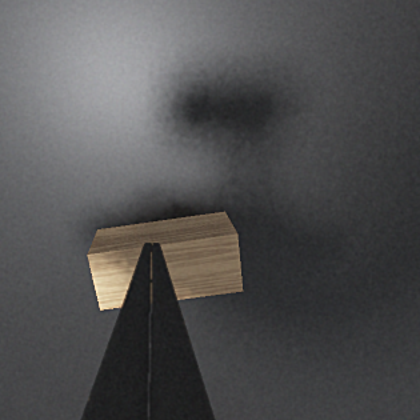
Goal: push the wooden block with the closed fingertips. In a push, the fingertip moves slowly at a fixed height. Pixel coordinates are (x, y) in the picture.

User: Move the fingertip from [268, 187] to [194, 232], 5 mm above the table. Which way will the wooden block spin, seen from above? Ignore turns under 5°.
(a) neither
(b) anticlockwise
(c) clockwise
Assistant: a
